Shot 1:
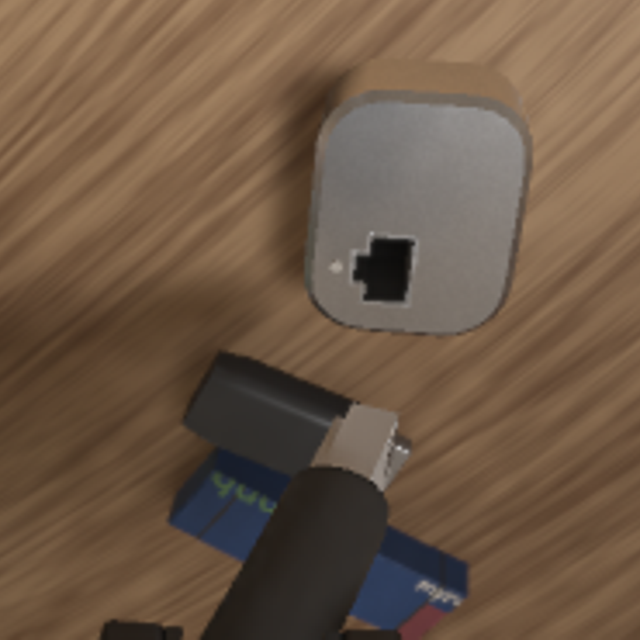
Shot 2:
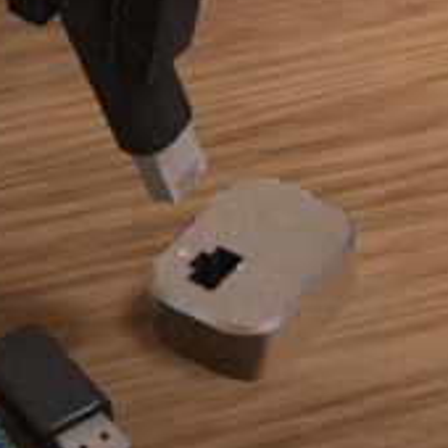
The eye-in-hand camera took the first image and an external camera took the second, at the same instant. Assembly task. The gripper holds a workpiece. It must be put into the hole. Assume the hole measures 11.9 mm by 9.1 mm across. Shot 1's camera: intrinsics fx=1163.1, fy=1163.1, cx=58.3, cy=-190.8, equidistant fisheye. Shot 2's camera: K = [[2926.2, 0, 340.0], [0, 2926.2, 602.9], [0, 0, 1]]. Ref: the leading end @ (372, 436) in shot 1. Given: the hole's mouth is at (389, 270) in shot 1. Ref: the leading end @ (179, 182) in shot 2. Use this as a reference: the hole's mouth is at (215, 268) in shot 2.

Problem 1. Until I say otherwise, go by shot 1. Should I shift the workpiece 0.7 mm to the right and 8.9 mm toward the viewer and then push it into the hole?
Not yet. Tilt the workpiece's tail end 13.6° to the right and 5.5° toward the viewer, pivoting on its leading end. Then make that move, and guide it straight in.
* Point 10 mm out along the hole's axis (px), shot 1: (387, 302)
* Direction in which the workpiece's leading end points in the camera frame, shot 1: [0.49, -0.22, 0.84]
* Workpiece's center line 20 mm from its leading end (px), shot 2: (147, 109)
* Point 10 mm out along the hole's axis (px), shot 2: (212, 235)
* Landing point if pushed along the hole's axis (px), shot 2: (190, 294)
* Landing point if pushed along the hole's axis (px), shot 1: (381, 317)

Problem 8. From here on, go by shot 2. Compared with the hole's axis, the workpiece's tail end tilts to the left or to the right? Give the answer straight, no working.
Left

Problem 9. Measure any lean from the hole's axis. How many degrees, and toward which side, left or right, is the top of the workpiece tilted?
14.2 degrees, left
